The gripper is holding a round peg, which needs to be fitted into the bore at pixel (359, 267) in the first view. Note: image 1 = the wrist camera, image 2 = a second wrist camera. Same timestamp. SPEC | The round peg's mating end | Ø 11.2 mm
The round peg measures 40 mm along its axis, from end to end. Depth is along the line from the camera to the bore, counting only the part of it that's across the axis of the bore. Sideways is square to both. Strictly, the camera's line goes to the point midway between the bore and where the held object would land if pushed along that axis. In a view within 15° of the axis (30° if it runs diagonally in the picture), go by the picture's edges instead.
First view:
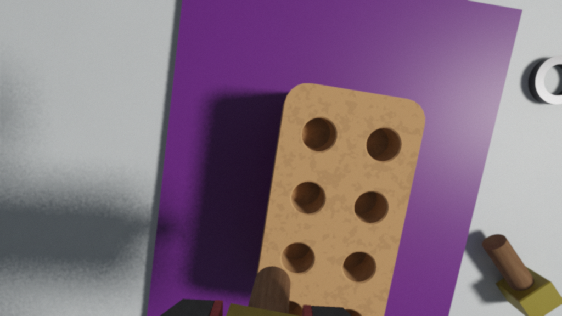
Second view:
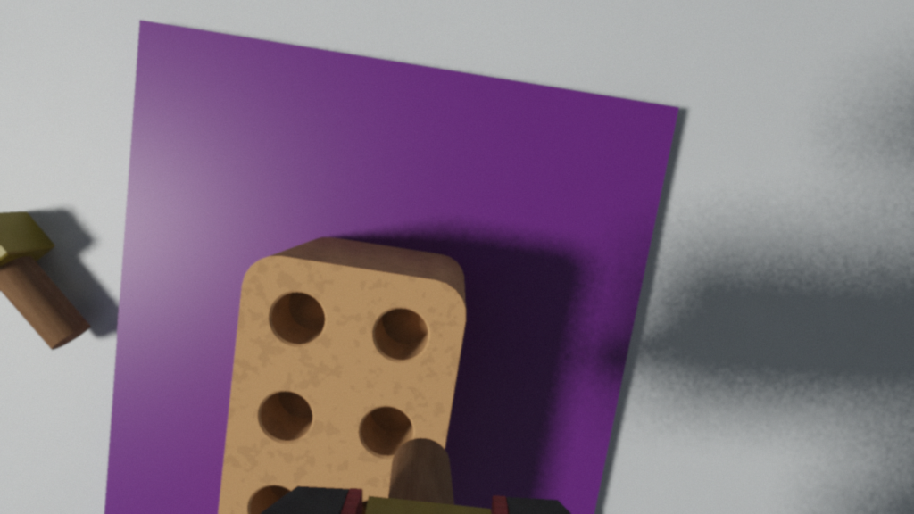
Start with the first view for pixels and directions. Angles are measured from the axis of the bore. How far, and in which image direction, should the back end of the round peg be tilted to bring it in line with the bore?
4° to the right
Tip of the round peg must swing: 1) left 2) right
1
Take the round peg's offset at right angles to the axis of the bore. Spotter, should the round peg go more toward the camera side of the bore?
No
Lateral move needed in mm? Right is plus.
29 mm
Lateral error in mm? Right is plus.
-29 mm
